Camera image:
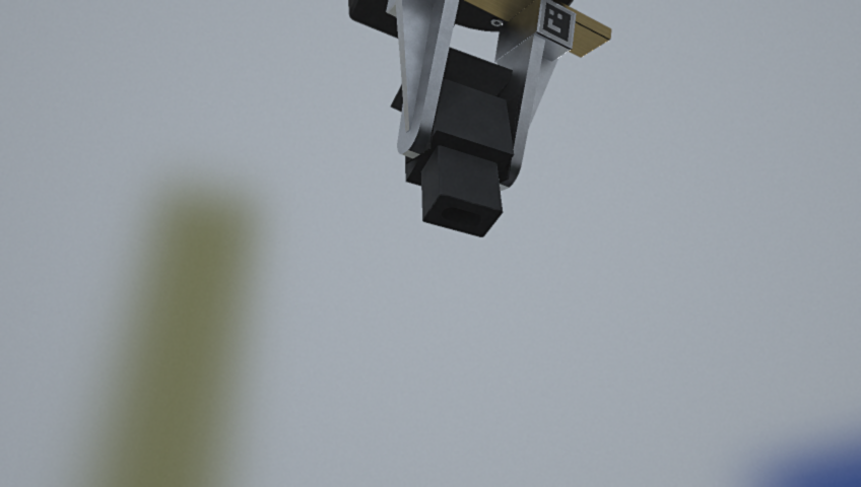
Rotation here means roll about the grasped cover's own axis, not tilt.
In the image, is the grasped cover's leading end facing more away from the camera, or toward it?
toward
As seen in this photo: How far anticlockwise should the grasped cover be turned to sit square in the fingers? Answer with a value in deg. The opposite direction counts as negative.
-6
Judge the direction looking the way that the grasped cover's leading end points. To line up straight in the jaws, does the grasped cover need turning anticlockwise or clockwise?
anticlockwise
